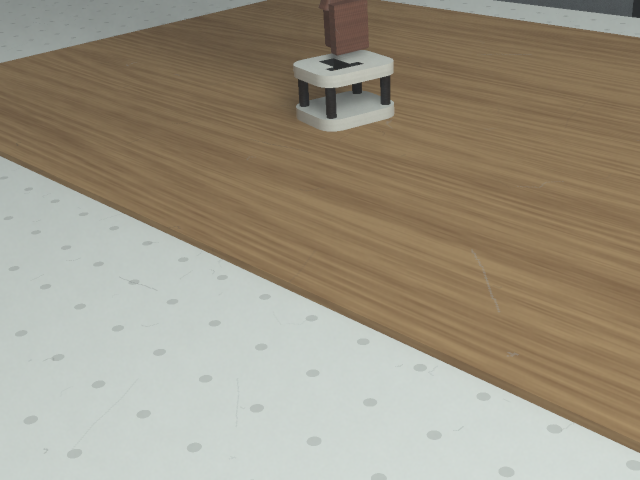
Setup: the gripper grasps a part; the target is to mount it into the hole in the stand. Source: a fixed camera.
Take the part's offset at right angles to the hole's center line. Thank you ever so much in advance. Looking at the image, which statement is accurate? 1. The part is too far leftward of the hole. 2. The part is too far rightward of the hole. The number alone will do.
2
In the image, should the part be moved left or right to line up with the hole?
Left
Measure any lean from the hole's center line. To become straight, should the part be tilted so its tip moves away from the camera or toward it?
It should be tilted so its tip moves toward the camera.
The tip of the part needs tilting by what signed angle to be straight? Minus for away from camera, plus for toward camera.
+2°
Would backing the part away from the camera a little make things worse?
Yes
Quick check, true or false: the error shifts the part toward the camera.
False
